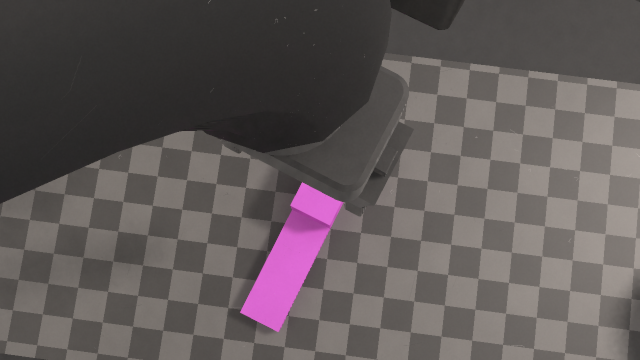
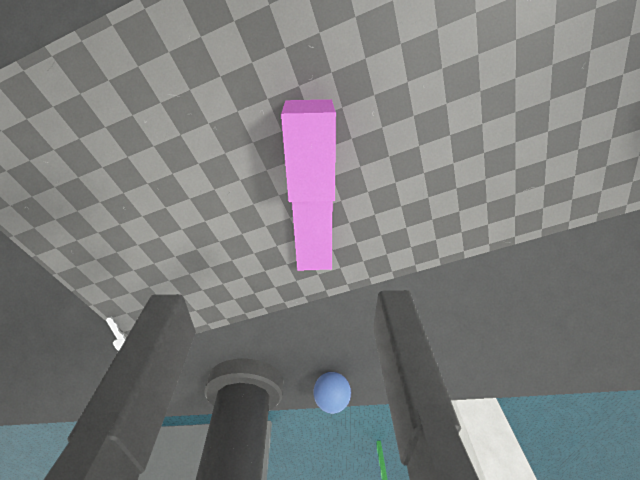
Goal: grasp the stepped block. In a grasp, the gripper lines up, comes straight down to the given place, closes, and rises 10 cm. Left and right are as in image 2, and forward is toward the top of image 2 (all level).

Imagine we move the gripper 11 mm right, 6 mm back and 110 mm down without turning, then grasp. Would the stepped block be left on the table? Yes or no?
No

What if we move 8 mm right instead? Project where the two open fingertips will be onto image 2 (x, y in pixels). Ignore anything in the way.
(213, 313) and (397, 310)

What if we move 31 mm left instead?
(96, 316) and (283, 312)
